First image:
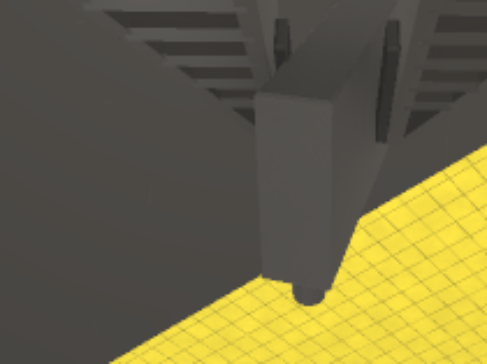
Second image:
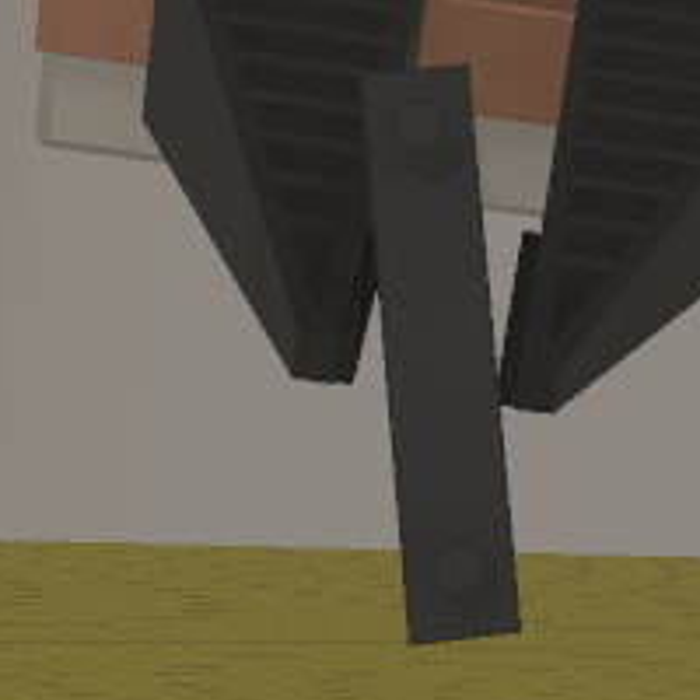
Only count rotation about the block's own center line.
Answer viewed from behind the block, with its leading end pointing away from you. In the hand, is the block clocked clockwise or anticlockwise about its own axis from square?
Clockwise
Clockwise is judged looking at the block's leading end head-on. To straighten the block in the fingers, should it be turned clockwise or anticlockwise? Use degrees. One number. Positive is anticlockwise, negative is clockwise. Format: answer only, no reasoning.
-14.4
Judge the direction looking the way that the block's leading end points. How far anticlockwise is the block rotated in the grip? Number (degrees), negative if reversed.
-14.4
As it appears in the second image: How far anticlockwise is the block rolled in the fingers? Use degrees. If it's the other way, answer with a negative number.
14.4
